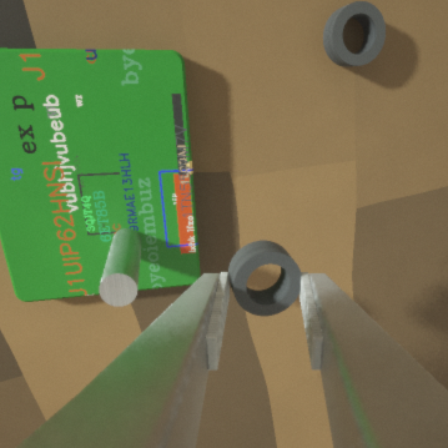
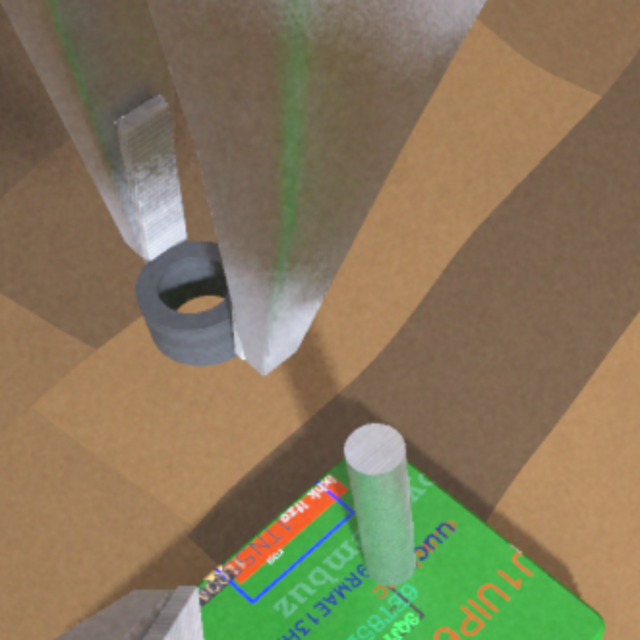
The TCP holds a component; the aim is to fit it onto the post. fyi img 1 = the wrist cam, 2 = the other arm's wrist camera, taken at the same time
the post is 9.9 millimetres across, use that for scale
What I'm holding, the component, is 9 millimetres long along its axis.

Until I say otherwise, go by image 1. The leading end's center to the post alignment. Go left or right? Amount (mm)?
left, 39.2 mm
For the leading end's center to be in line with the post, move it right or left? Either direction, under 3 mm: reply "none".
left
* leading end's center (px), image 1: [260, 271]
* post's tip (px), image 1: [118, 290]
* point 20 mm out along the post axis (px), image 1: [111, 327]
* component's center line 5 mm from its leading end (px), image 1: [264, 278]
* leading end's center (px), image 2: [206, 323]
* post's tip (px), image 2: [374, 448]
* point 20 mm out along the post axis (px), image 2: [364, 371]
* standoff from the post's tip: 0.2 mm
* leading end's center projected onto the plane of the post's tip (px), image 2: [206, 323]
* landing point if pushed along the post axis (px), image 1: [260, 271]
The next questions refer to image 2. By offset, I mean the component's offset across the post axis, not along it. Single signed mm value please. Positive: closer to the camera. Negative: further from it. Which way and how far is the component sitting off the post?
-32.6
